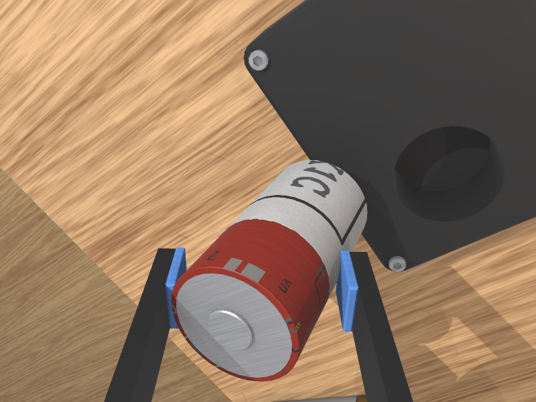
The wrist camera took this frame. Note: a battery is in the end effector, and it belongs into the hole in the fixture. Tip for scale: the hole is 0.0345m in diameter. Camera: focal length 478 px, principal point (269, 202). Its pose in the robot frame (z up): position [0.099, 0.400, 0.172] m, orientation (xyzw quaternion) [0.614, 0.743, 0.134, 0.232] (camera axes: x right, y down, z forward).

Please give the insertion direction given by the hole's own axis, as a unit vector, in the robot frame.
[0.00, 0.00, -1.00]
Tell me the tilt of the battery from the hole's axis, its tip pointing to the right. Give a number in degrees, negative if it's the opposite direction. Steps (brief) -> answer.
Tip at (318, 205)
50 mm back along its center line: (252, 298)
If it were straight, that would be at (299, 307)
The difference has a component of 46.7 px to the left
At about 4.0 px/mm, that's 46.7 / 4.0 = 11.7 mm
Its rear end leans asin(11.7 / 50) = 14° that way, so its tip points to the right
So: 14
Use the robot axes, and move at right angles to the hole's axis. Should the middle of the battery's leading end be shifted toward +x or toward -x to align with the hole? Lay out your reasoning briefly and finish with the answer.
Move to the right ≈ 41.8 mm, along [-0.30, 0.96, 0.00]
Move away from the viewer ≈ -2.8 mm, along [0.96, 0.30, 0.00]
x: 41.8 × -0.3 + -2.8 × 0.96 = -15.2 mm
So: -x
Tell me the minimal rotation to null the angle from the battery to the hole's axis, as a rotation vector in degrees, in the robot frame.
[-13, -2, 0]
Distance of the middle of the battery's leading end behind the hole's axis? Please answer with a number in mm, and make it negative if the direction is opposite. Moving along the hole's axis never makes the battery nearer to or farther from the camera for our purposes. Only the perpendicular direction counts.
2.8
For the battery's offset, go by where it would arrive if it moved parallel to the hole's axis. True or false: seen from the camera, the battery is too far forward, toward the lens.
False
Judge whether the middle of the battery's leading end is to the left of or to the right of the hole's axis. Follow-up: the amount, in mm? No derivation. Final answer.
Left, 41.8 mm
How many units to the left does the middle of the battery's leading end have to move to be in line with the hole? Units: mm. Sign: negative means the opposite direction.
-41.8
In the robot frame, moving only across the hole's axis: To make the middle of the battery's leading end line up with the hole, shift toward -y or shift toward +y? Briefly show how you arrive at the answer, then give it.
Move to the right ≈ 41.8 mm, along [-0.30, 0.96, 0.00]
Move away from the viewer ≈ -2.8 mm, along [0.96, 0.30, 0.00]
y: 41.8 × 0.96 + -2.8 × 0.3 = 39.3 mm
So: +y
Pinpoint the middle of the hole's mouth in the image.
(447, 176)
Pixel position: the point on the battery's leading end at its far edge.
(322, 248)
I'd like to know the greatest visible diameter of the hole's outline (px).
113 px
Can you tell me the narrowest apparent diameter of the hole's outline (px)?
94 px
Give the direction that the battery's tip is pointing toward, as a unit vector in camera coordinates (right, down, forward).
[0.41, -0.45, 0.79]
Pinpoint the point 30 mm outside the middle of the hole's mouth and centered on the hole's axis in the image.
(463, 224)
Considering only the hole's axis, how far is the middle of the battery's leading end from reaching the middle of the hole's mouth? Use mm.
10.6 mm
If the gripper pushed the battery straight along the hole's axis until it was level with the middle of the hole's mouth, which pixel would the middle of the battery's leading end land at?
(320, 191)
